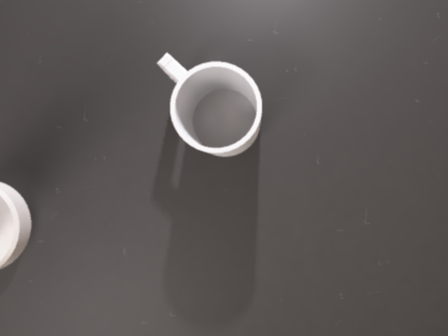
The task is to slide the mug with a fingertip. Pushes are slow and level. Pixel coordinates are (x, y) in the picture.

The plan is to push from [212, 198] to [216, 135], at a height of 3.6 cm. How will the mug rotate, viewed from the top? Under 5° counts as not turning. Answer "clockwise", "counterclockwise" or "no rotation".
no rotation
